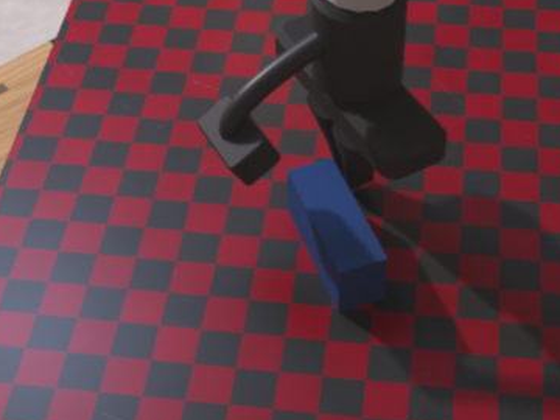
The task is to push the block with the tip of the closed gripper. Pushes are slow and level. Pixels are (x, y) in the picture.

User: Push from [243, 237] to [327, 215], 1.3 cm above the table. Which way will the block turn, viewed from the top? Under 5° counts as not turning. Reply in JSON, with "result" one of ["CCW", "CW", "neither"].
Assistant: {"result": "CW"}
